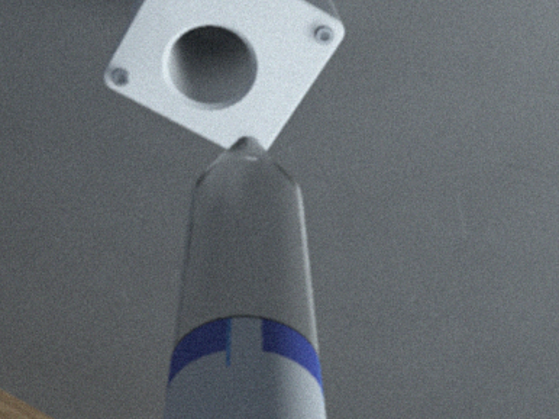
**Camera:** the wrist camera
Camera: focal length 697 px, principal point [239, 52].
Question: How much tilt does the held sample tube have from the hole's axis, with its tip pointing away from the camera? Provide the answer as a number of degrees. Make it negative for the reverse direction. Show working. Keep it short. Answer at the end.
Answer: If it were straight, the held sample tube would be seen about 28° from end-on
It's seen about 34° from end-on
Its back end leans 34 - 28 = 6° farther from the camera, so its tip points closer to the camera
Answer: -6
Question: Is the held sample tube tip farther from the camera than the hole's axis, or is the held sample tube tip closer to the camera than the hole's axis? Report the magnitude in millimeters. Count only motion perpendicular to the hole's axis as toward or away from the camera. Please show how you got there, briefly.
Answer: Tip at [246, 146], hole at [209, 67]
Gap along the axis ≈ 38.9 mm
Pushed straight in, it lands at [245, 83]
Its miss has a component of 15.0 px farther from the camera
Scale that way ≈ 3.15 px/mm
Offset = 15.0 / 3.15 = 4.8 mm
Answer: farther, 4.8 mm
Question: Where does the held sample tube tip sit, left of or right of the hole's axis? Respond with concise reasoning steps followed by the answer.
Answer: Tip at [246, 146], hole at [209, 67]
Gap along the axis ≈ 38.9 mm
Pushed straight in, it lands at [245, 83]
Its miss has a component of 36.1 px right
Scale that way ≈ 3.4 px/mm
Offset = 36.1 / 3.4 = 10.6 mm
Answer: right
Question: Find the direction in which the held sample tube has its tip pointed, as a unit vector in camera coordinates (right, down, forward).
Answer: [0.01, -0.45, 0.89]
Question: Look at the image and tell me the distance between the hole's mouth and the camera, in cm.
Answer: 20.4 cm
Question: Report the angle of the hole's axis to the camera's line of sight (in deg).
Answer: 22°
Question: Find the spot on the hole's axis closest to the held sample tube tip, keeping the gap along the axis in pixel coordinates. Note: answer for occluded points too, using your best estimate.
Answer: [203, 127]
